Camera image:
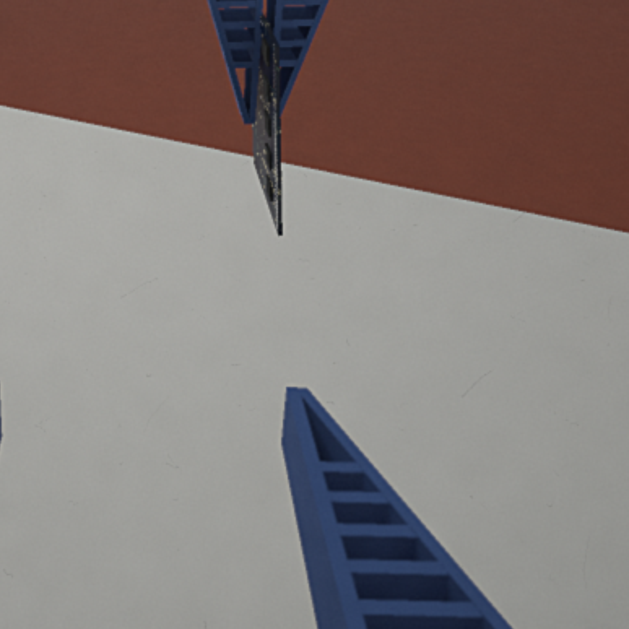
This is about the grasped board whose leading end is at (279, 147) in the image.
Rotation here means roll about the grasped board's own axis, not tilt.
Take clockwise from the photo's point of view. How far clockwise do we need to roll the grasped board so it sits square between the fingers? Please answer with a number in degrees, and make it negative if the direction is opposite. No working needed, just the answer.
+5
